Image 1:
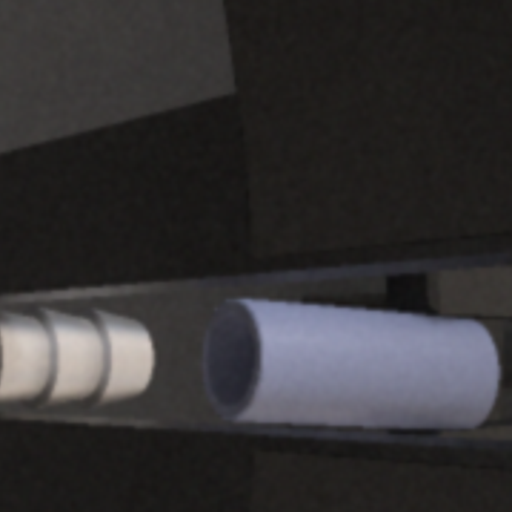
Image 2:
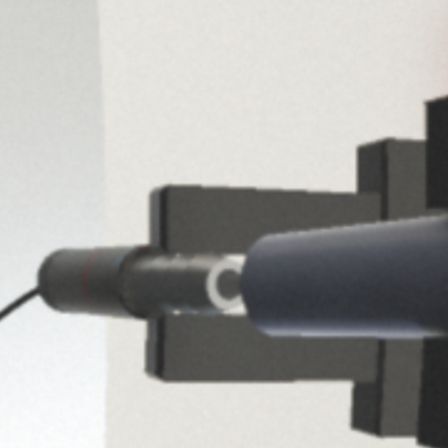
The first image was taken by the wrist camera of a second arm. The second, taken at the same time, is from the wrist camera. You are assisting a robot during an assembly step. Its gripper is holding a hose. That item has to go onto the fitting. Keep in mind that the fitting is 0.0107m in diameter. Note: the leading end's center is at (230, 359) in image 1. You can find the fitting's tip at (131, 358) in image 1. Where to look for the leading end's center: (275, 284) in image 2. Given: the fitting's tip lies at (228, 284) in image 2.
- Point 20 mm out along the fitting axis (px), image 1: (248, 358)
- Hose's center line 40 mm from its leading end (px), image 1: (437, 373)
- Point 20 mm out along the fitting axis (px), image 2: (295, 285)
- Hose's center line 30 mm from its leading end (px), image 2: (427, 277)
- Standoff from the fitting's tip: 20.2 mm
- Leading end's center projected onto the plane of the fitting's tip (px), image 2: (209, 283)
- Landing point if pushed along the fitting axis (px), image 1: (112, 359)
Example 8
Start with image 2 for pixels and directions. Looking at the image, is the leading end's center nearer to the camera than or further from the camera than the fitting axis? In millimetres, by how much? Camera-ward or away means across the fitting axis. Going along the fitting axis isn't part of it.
Nearer, 3.8 mm
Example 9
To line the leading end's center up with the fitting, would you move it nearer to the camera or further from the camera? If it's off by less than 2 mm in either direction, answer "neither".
Further
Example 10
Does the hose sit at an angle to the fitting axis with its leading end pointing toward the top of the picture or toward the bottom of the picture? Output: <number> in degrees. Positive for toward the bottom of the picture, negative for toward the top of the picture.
2
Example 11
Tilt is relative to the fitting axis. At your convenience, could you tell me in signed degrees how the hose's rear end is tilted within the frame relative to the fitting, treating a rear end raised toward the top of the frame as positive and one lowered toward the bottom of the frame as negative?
+2°
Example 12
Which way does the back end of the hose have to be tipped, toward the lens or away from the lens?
Toward the lens
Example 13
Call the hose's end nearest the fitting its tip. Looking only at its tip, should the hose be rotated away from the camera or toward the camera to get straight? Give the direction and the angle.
Away from the camera, 8°
